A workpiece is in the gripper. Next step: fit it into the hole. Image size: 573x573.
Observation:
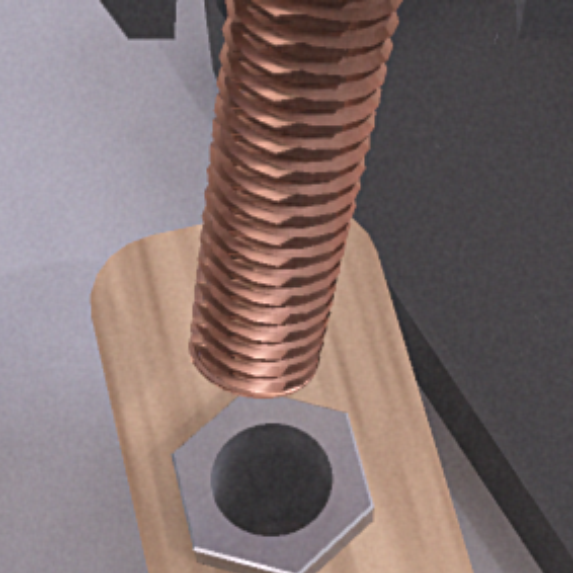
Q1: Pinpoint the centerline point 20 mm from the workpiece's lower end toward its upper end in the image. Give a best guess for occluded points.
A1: (277, 213)

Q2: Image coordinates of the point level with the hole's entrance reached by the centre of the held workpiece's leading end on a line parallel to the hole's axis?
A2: (264, 445)

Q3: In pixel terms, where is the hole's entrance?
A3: (271, 479)

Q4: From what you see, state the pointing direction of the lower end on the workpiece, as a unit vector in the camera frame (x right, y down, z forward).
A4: [-0.18, 0.60, 0.78]

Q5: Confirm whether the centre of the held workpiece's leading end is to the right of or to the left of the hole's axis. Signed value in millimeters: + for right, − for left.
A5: 0

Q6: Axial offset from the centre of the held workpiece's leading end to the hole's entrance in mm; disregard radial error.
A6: 26 mm

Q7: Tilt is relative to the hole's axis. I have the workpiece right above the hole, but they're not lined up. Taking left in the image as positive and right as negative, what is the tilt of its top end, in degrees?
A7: -13°

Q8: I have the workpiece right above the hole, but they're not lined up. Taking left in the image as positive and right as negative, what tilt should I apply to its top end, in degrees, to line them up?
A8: 13°

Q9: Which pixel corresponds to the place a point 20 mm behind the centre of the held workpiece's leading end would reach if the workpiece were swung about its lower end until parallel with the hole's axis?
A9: (241, 263)

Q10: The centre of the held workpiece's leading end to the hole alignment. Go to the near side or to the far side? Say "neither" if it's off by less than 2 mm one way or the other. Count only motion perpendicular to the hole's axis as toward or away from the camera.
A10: Near side

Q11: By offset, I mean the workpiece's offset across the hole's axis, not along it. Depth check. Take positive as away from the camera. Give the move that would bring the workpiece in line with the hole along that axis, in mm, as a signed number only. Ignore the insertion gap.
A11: -5

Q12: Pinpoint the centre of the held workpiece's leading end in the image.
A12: (253, 355)

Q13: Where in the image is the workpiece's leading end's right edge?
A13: (313, 359)

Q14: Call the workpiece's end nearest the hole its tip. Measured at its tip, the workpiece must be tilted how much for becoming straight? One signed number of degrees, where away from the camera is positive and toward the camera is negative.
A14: +19°
